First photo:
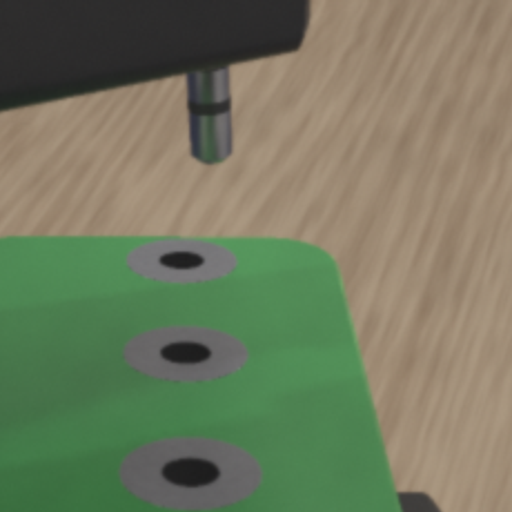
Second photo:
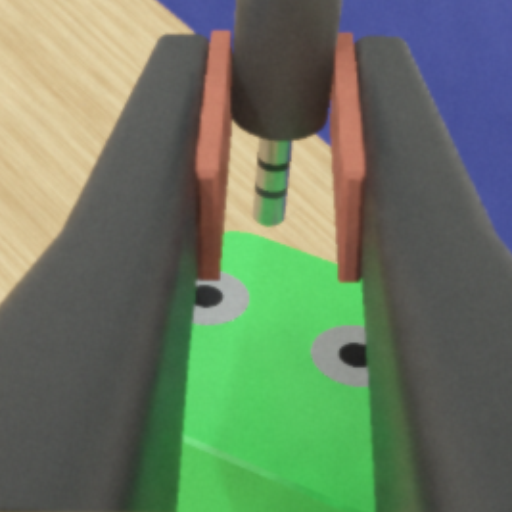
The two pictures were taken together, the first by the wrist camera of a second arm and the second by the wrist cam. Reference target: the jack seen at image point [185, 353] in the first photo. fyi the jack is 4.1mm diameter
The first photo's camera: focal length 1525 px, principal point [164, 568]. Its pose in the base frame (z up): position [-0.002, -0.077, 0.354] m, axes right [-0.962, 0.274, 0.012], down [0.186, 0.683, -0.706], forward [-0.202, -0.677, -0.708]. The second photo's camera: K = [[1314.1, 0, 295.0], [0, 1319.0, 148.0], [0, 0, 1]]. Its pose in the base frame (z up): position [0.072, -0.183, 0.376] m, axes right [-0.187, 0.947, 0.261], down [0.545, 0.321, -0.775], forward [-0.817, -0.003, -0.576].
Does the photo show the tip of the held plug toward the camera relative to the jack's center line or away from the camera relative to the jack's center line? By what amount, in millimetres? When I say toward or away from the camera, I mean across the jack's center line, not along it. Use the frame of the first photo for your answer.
Away, 12.9 mm
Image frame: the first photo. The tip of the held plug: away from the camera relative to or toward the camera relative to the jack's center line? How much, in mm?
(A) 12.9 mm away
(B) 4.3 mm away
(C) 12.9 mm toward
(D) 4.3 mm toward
A
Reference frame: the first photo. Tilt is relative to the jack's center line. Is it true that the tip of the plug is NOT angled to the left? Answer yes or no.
yes
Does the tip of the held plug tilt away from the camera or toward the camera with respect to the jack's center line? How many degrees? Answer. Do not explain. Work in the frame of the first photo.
Away, 2°
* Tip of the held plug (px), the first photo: [212, 158]
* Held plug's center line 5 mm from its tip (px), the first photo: [209, 98]
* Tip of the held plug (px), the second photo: [268, 219]
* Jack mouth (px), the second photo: [357, 355]
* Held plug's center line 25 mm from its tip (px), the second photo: [287, 17]
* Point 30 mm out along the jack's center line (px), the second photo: [394, 112]
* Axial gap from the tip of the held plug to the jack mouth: 11.3 mm
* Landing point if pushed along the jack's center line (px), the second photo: [259, 303]
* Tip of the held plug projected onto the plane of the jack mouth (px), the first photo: [208, 287]
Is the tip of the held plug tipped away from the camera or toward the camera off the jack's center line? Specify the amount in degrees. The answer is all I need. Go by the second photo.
Away, 5°
